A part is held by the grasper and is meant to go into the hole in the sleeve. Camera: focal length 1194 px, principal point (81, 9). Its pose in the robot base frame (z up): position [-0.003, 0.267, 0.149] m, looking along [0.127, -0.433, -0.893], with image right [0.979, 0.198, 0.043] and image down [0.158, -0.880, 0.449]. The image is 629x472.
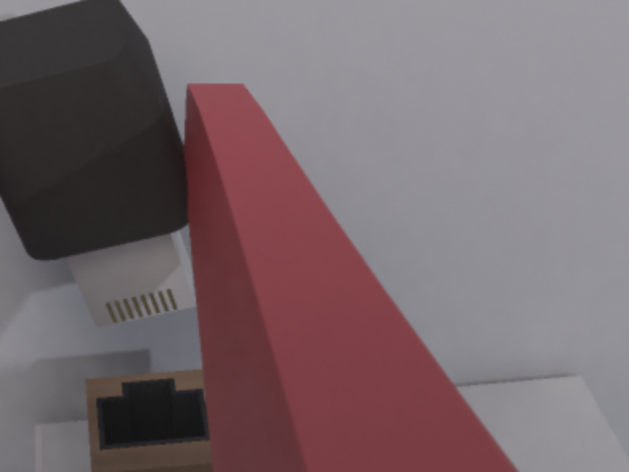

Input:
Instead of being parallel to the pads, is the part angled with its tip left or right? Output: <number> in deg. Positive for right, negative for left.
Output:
16
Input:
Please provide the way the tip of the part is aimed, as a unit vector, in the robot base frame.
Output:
[0.47, -0.87, -0.15]
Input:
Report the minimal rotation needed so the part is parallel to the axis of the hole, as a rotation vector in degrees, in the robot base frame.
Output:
[-8, -2, -13]
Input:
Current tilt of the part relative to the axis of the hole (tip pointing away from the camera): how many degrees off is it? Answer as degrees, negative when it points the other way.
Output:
9
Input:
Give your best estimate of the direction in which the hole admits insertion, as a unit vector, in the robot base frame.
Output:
[0.27, -0.96, 0.00]
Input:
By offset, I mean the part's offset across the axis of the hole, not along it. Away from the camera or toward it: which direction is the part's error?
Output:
Away from the camera.
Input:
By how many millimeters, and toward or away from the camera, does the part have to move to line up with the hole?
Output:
0.8 mm toward the camera.
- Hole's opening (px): (152, 418)
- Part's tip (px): (144, 295)
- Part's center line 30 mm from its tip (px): (68, 104)
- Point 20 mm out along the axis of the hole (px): (143, 288)
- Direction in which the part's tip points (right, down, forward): [0.28, 0.77, 0.57]
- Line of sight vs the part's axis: 42°
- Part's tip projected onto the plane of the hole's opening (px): (152, 413)
